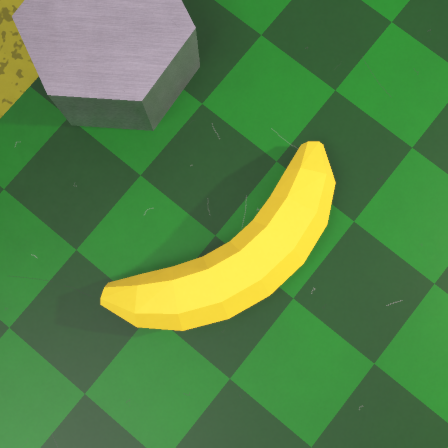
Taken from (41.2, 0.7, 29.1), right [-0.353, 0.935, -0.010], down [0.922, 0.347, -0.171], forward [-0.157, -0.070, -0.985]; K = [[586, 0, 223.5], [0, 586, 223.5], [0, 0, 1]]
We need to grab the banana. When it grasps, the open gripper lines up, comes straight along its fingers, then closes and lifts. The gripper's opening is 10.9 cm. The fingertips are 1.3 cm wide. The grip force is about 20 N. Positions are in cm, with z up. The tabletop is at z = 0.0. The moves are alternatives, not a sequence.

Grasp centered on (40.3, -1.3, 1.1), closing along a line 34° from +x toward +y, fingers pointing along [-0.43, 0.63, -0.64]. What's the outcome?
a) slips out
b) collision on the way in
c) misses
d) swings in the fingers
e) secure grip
e

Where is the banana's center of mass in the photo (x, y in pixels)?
(240, 255)

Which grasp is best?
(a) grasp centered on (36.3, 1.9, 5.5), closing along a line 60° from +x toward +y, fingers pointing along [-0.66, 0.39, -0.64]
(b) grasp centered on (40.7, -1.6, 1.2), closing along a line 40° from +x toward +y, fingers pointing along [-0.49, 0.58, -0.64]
(b)

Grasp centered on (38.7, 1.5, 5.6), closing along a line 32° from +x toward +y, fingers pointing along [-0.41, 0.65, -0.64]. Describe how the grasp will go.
The fingers miss it, and close on air.

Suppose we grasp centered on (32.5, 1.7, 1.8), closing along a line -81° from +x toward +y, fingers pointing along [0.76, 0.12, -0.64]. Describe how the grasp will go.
A finger hits the hexagonal steel block on the way in.
